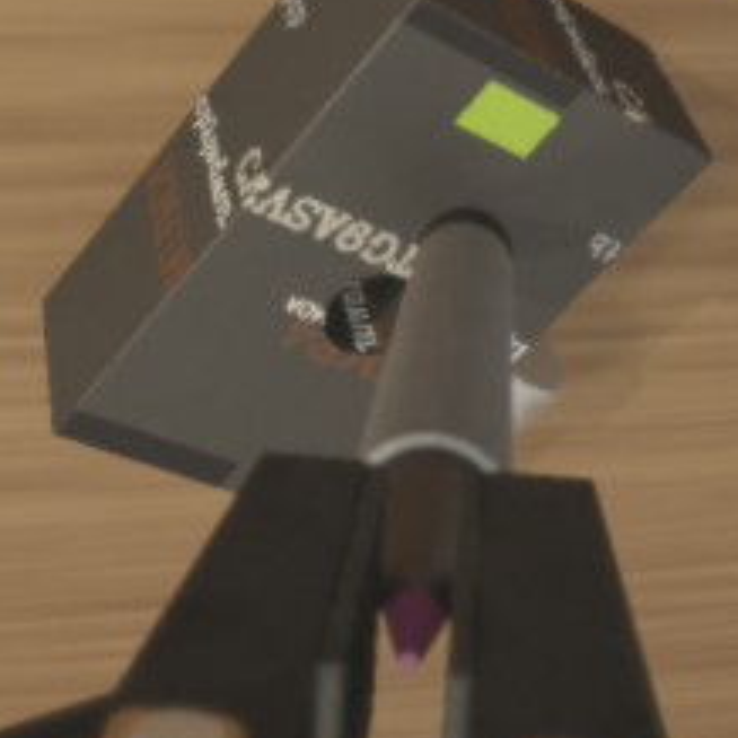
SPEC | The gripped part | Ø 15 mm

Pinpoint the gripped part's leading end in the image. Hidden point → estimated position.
(465, 252)

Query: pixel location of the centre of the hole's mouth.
(377, 315)

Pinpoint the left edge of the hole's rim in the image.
(324, 333)

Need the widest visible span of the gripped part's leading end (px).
82 px

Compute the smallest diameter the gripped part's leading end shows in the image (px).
80 px

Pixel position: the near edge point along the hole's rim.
(364, 278)

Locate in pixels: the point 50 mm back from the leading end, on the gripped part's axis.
(454, 329)

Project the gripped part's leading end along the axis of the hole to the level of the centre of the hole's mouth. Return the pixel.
(455, 227)

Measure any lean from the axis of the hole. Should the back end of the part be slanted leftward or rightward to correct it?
It should be slanted rightward.

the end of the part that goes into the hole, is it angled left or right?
right

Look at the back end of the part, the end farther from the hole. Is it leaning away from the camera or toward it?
Toward it

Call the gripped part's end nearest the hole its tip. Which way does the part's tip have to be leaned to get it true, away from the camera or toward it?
Toward

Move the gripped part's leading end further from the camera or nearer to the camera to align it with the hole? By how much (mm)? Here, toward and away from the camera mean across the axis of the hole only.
further, 13.7 mm

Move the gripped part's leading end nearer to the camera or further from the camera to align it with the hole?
further
